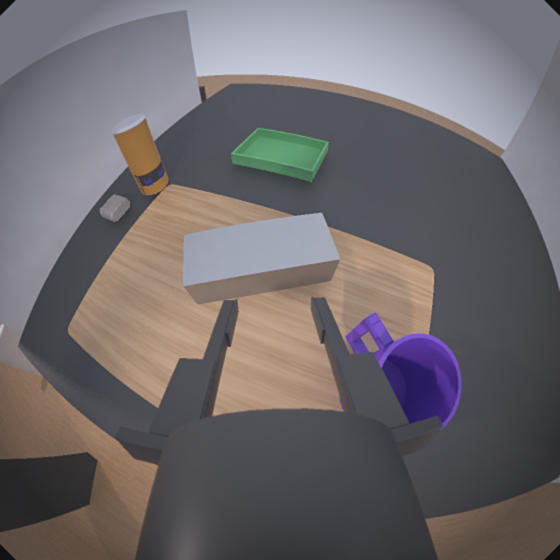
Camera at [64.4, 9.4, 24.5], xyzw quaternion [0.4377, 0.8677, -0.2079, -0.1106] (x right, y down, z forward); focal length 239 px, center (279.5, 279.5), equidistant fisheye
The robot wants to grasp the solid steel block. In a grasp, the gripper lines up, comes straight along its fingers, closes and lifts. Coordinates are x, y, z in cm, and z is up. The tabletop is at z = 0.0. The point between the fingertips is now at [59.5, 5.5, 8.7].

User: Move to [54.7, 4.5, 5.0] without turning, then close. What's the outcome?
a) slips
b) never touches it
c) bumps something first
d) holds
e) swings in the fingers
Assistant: b

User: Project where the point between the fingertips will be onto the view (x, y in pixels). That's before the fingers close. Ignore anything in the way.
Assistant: [296, 274]

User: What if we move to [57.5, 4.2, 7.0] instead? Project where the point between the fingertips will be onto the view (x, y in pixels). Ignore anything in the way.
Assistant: [276, 283]

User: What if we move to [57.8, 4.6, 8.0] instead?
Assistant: [277, 284]

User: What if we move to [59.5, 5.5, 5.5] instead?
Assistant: [274, 318]

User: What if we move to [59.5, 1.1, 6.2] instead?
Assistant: [233, 286]

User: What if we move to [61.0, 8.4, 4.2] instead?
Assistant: [291, 354]

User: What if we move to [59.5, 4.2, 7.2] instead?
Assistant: [261, 301]

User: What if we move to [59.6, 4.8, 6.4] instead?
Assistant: [266, 310]

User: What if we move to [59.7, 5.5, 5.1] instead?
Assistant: [274, 320]
